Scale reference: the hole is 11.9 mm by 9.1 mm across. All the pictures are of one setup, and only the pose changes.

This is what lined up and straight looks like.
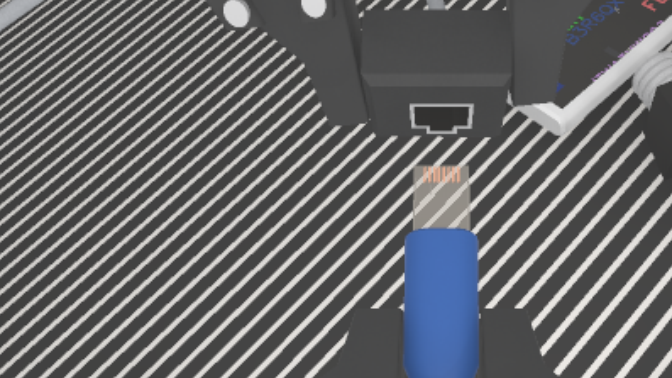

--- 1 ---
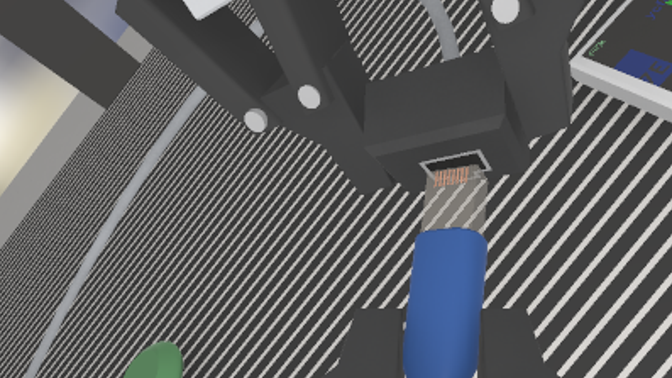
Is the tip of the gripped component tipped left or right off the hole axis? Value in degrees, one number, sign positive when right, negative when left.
5
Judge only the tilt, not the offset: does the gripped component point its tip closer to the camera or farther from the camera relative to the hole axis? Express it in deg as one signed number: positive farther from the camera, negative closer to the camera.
2
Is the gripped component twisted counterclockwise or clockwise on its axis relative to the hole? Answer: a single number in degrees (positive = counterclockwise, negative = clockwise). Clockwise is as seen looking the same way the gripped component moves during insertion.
2
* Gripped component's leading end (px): (458, 175)

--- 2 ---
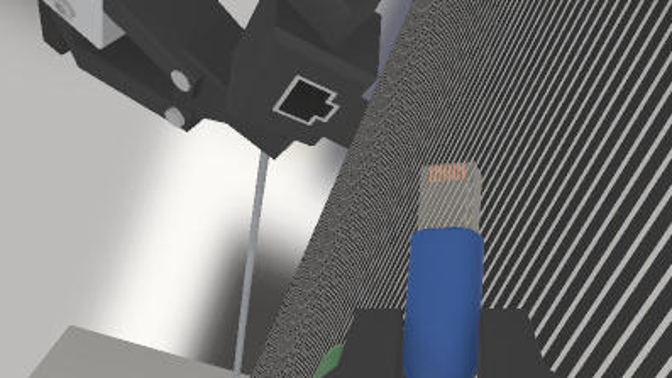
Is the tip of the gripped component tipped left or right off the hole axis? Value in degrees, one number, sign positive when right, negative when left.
2
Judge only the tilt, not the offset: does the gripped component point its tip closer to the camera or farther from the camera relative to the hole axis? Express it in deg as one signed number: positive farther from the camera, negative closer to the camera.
-3
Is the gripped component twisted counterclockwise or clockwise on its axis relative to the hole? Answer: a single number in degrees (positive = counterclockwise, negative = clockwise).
-36
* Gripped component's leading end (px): (452, 170)

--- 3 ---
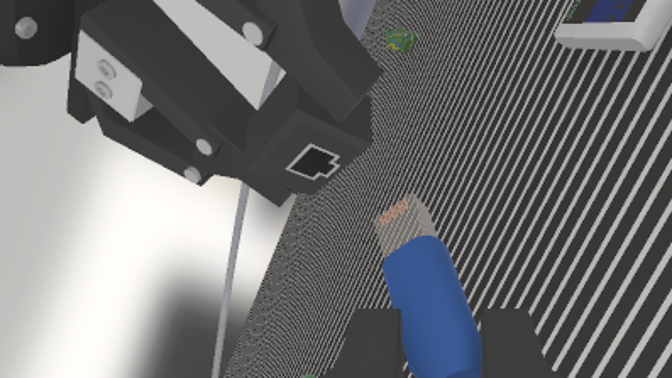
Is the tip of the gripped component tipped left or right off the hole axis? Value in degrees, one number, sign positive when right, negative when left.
-9
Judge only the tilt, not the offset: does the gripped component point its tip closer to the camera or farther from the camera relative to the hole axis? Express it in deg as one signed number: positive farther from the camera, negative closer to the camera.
19
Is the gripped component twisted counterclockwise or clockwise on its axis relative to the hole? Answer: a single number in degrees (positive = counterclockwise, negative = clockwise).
-19
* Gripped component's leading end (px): (400, 213)

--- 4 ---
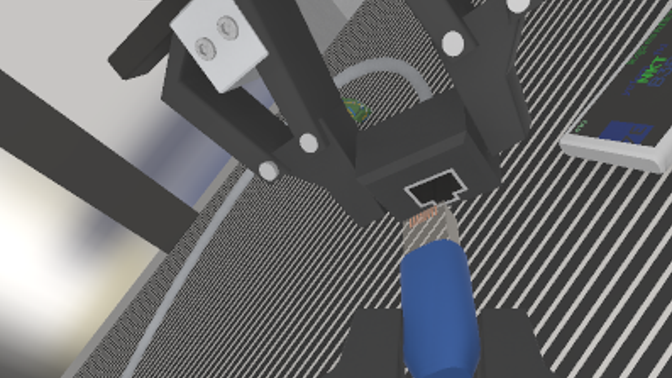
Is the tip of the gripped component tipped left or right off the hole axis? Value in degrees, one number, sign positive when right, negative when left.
-2
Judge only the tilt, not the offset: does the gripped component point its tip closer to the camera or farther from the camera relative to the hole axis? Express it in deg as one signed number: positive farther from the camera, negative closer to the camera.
15
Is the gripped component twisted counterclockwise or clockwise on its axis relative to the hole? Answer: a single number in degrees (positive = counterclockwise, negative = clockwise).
0
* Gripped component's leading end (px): (429, 220)

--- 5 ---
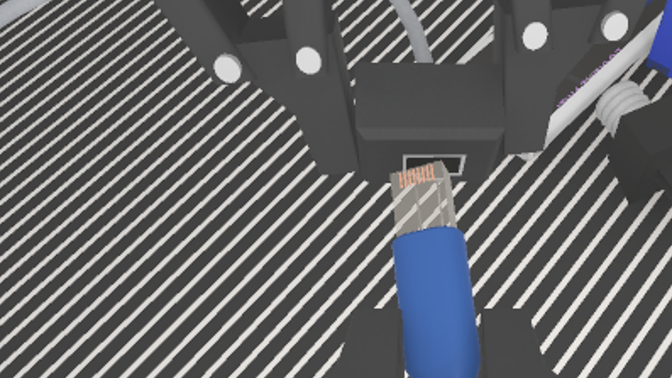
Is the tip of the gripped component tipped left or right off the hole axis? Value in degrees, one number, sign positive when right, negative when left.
-4
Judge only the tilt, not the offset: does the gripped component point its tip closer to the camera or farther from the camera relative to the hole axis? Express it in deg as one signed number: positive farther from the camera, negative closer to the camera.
0
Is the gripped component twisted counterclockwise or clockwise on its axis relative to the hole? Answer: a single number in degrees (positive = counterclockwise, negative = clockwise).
21
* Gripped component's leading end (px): (420, 173)

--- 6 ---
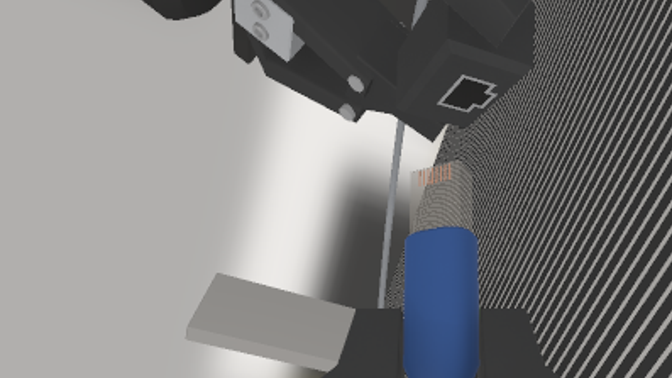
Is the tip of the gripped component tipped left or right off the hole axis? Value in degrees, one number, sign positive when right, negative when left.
-1
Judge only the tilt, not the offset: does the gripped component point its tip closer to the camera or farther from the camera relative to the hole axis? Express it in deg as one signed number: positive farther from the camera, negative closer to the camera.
7
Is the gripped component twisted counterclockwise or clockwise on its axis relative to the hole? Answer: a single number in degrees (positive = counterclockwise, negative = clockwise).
-39
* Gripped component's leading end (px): (441, 172)
